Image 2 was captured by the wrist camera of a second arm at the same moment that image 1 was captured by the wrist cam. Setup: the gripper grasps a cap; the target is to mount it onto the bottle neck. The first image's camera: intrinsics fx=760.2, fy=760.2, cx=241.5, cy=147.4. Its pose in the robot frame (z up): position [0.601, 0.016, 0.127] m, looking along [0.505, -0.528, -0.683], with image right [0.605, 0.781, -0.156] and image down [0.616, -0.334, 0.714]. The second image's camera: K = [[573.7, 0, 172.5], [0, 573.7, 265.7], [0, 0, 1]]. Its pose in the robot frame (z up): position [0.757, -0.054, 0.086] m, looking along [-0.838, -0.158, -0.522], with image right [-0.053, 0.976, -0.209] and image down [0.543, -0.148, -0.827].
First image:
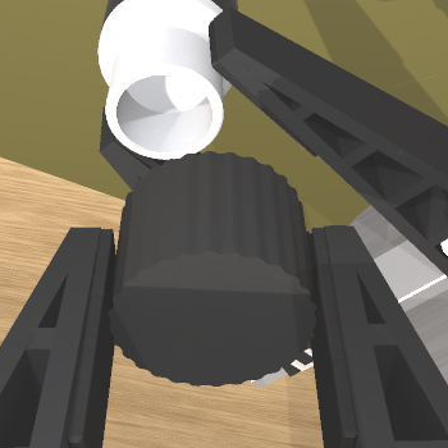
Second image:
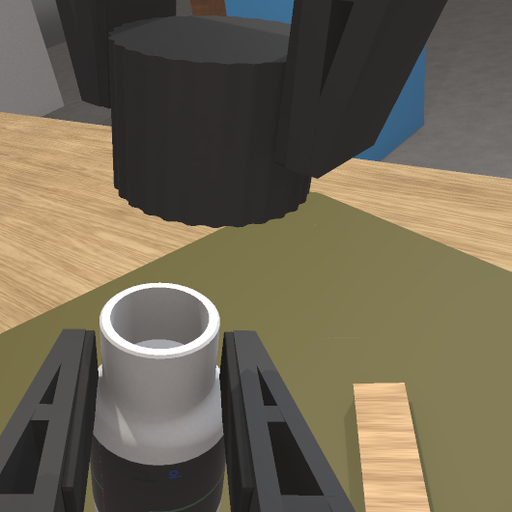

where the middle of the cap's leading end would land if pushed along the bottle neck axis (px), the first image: (212, 111)
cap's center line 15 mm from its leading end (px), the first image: (213, 289)
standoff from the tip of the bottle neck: 32.4 mm
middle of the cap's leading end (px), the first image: (213, 222)
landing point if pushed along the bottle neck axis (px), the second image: (200, 335)
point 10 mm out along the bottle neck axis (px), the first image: (162, 145)
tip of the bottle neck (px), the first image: (164, 115)
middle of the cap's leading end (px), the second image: (210, 180)
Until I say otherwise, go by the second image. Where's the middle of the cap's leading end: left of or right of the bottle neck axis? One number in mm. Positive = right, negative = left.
8.2
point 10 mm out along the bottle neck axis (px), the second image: (160, 274)
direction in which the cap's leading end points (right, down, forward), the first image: [-0.03, -0.62, 0.78]
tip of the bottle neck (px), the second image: (159, 315)
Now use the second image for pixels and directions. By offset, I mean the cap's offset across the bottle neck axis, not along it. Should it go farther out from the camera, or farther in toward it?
Farther out from the camera, 5.6 mm.
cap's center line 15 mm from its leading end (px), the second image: (216, 86)
